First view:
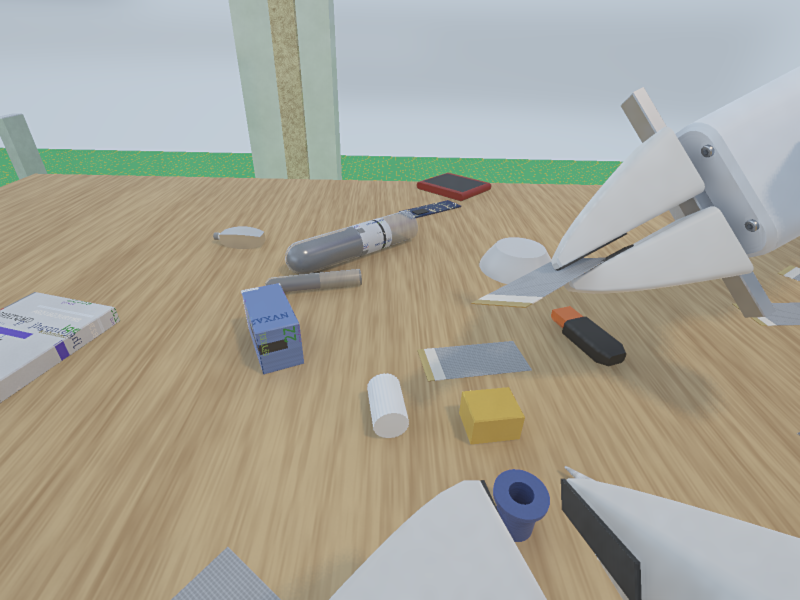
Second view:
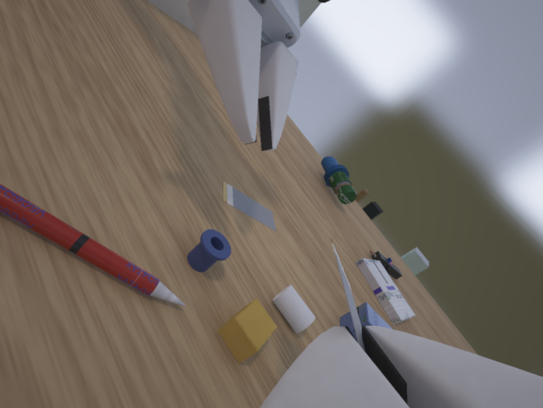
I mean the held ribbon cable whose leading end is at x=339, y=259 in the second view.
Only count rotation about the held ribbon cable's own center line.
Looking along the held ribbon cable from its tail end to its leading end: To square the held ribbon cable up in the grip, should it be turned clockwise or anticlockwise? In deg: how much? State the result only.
Clockwise, 21°

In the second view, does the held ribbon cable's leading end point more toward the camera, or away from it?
Away

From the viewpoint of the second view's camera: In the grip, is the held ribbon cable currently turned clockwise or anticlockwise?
Anticlockwise

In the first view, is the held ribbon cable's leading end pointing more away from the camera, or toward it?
Toward

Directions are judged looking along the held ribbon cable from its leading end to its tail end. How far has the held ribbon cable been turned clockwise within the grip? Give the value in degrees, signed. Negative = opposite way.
21

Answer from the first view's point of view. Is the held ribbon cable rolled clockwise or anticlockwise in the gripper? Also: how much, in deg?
Clockwise, 21°
